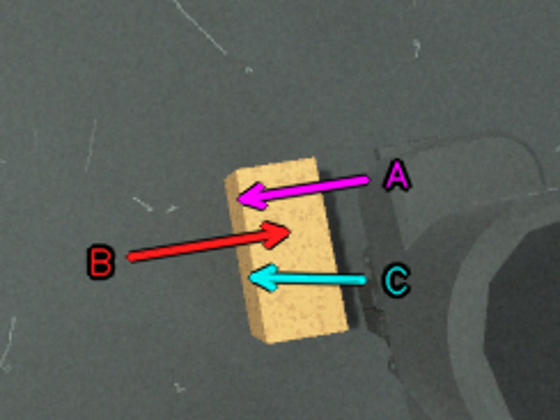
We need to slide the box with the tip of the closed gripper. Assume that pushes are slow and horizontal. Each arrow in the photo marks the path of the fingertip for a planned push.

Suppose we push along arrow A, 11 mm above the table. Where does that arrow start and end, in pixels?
From (365, 179) to (243, 199)

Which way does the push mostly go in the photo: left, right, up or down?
left

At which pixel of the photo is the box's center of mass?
(281, 249)

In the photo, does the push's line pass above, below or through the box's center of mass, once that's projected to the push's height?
Above it

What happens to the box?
It slides, and turns counterclockwise by about 30° (seen from above).
